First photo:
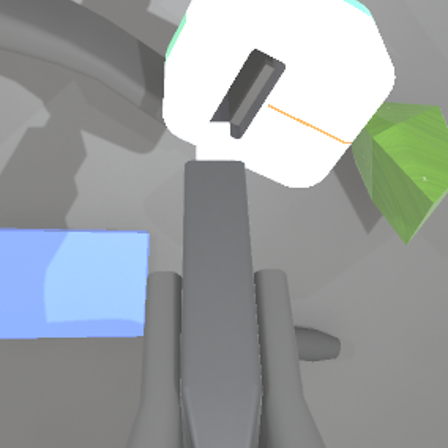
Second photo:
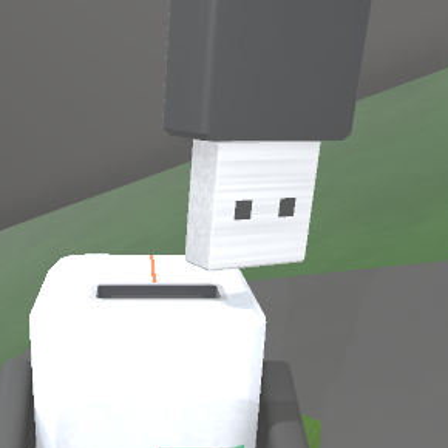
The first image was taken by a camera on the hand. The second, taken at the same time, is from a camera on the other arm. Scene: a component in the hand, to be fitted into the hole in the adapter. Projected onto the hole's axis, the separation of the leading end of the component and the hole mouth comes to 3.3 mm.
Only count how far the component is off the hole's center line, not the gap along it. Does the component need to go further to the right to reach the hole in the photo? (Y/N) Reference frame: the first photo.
Y
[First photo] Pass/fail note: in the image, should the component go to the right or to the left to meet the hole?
To the right
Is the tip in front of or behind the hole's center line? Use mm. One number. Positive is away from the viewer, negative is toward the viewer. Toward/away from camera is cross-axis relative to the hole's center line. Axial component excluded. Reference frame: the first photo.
7
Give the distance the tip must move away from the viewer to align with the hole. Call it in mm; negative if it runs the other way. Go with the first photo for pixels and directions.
-7
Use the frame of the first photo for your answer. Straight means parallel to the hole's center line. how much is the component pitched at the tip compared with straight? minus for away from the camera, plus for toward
+2°
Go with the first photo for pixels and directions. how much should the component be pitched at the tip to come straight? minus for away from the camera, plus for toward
-2°
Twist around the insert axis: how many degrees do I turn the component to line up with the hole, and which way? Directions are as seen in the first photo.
28°, clockwise
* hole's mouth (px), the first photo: [246, 96]
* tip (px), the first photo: [213, 158]
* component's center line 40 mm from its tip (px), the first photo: [219, 395]
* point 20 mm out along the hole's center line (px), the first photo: [256, 184]
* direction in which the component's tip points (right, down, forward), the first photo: [-0.02, -0.75, 0.67]
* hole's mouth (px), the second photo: [157, 291]
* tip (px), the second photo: [245, 261]
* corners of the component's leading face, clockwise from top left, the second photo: [183, 261], [277, 252], [305, 262], [208, 272]
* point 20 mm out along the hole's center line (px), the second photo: [162, 83]
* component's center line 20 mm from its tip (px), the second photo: [267, 44]
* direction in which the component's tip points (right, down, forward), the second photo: [-0.03, 0.92, 0.39]
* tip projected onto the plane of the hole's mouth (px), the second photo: [242, 293]
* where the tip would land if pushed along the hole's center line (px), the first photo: [212, 145]
